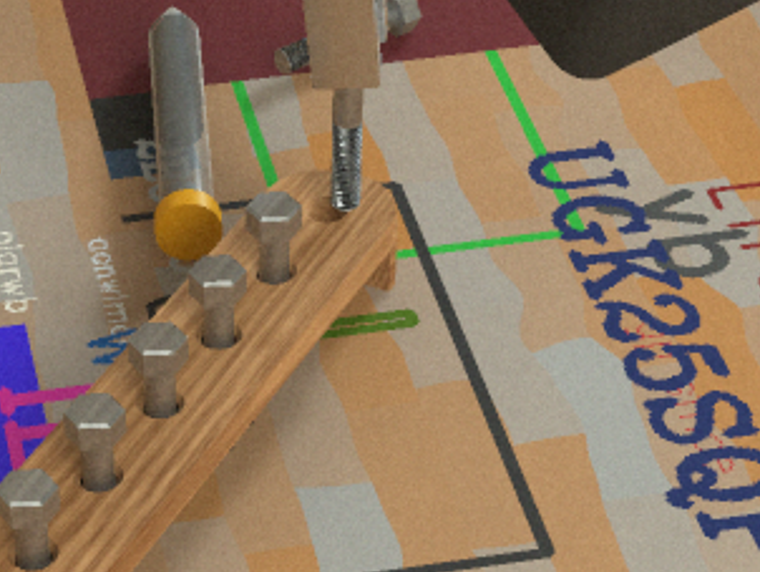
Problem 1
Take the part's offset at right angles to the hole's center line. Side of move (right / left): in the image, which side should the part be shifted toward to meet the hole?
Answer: Left

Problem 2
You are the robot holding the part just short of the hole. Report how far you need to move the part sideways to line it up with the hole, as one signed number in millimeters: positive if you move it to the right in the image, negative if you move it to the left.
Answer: -3.9 mm
